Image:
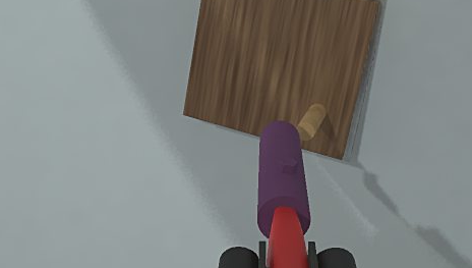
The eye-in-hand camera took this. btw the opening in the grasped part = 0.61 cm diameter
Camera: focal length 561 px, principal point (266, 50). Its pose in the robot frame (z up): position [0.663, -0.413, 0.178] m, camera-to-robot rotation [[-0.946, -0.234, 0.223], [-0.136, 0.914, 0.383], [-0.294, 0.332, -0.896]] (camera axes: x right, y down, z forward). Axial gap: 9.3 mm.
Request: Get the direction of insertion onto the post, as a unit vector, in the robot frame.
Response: [0.00, 0.16, -0.99]
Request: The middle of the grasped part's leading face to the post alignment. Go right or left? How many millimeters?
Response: 5.4 mm right
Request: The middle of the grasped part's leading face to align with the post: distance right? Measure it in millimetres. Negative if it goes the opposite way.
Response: 5.4
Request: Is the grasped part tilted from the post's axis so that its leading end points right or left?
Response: Left
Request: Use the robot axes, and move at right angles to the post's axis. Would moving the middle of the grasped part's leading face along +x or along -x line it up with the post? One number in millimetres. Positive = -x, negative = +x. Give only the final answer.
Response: 5.4
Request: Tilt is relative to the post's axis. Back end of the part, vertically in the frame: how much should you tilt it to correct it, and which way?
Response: 5°, up
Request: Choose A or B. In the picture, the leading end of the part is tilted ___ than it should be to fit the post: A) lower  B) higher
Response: B
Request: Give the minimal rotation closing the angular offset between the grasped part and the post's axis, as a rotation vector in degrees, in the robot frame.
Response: [2, 16, 3]
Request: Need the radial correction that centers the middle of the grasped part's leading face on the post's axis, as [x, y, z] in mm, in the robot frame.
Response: [-5.4, -0.7, -0.1]
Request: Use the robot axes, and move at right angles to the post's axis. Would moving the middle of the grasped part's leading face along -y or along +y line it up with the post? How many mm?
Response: 0.7 mm -y
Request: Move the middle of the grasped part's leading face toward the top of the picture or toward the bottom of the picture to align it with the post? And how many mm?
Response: 0.3 mm down
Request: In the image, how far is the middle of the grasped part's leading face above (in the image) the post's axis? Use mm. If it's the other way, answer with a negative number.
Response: 0.3
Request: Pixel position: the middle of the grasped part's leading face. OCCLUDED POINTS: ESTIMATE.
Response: (279, 139)
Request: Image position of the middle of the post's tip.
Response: (305, 131)
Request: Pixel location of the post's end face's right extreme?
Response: (314, 132)
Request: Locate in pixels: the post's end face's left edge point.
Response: (295, 130)
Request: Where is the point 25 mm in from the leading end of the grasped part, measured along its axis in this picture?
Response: (282, 182)
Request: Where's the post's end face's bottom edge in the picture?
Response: (305, 140)
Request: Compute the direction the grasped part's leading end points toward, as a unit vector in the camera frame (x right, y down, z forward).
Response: [0.00, -0.27, 0.96]
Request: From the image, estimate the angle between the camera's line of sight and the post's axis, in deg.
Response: 22
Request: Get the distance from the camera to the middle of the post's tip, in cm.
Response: 16.9 cm
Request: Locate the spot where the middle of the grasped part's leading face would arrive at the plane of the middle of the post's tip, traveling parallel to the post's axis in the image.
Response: (287, 128)
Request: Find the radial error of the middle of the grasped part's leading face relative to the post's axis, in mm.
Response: 5.4
